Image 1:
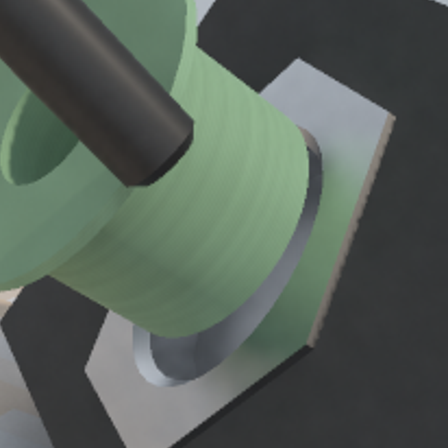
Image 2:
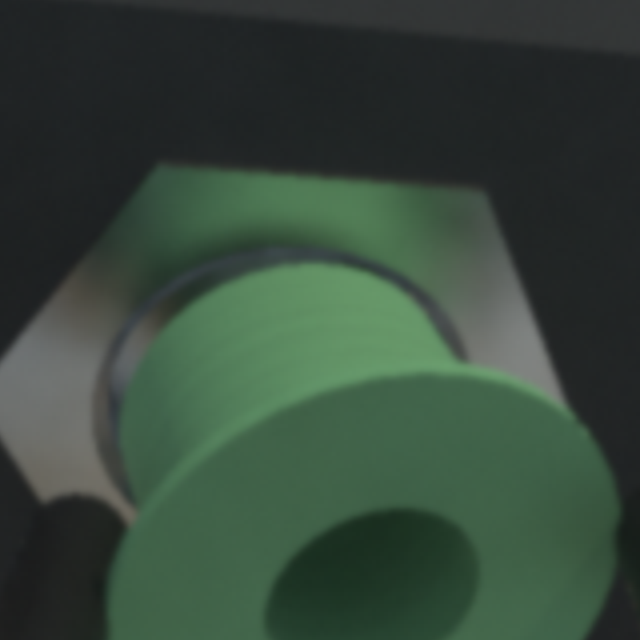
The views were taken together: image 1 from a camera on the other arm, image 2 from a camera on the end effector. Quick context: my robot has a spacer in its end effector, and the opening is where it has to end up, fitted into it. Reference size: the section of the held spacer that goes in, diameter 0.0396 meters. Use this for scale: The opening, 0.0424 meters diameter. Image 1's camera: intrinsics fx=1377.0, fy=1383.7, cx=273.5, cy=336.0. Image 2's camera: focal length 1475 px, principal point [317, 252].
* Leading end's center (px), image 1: [212, 221]
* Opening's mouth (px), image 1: [222, 253]
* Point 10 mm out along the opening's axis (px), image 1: [172, 221]
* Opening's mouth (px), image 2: [284, 412]
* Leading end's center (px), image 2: [286, 411]
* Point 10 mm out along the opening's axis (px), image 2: [293, 464]
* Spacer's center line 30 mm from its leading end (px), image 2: [365, 581]
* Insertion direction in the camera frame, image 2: [-0.12, -0.50, 0.85]
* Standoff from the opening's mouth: 4 mm
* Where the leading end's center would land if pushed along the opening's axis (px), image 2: [283, 389]
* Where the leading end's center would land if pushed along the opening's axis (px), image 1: [233, 234]
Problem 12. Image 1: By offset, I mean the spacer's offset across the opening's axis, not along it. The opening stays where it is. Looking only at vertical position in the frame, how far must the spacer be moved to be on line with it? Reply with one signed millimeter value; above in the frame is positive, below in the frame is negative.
-3 mm
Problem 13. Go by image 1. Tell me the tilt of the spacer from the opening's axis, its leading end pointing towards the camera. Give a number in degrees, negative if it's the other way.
-9
